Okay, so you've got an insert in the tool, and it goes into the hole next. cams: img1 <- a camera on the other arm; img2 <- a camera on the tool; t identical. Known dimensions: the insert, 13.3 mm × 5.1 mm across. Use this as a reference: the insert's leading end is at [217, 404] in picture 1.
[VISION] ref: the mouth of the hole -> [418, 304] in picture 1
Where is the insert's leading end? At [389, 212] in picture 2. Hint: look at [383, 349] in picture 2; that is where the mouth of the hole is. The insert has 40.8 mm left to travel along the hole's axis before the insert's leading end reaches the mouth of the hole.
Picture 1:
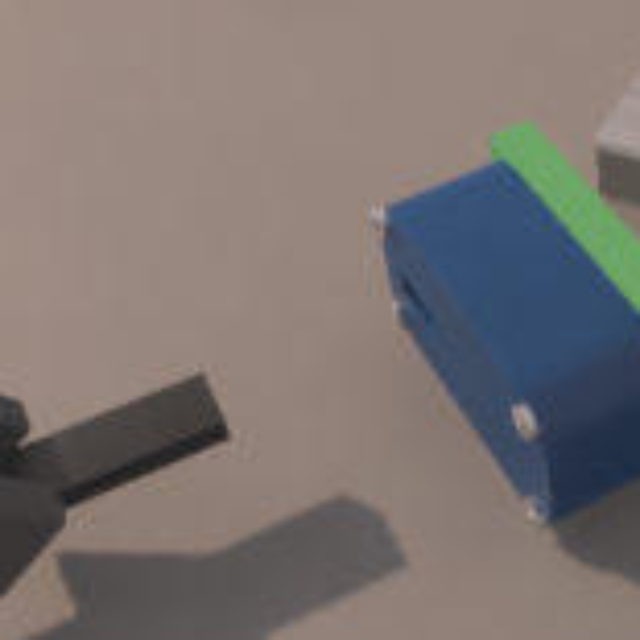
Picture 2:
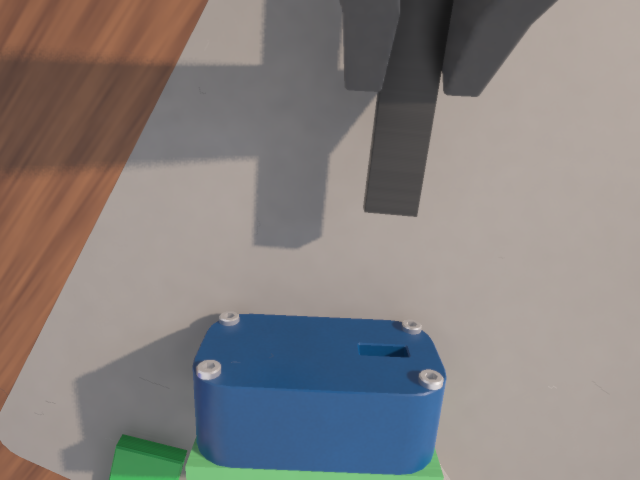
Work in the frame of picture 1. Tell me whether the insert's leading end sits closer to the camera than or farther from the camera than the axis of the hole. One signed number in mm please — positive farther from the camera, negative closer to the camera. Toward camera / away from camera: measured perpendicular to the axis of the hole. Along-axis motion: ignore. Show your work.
Picture 1: tip at [217, 404], hole at [418, 304]
Picture 2: tip at [389, 212], hole at [383, 349]
Let g be the gap along the axis, d the offset away from picture 1's camera, and s the offset downward in picture 1
s ≈ 1.8 mm
In picture 1 it looks 39.4 mm out along the axis: 0.98 g + 0.22 d = 39.4
In picture 2 it looks -2.4 mm across the axis (right is positive): 0.52 d - 0.86 s = -2.4
Solving: g = 40.6 mm, d = -1.6 mm
So: -1.6
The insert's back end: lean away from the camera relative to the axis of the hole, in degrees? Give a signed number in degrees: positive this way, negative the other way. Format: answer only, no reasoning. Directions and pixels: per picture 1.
+2
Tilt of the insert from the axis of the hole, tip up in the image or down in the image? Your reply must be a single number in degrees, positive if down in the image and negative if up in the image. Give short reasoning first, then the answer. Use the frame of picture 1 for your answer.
Tip at [217, 404]
30 mm back along its center line: [44, 477]
If it were straight, that would be at [46, 482]
The difference has a component of 5.1 px up in the image
At about 5.85 px/mm, that's 5.1 / 5.85 = 0.9 mm
Its back end leans asin(0.9 / 30) = 2° that way, so its tip points down in the image
So: +2
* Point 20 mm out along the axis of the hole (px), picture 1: [320, 347]
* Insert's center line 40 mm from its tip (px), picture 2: [414, 41]
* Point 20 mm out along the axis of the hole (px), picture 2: [390, 286]
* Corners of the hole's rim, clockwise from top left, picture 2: [358, 343], [405, 345], [409, 356], [360, 354]
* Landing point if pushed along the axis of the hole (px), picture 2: [375, 349]
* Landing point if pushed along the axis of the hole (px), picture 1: [423, 311]
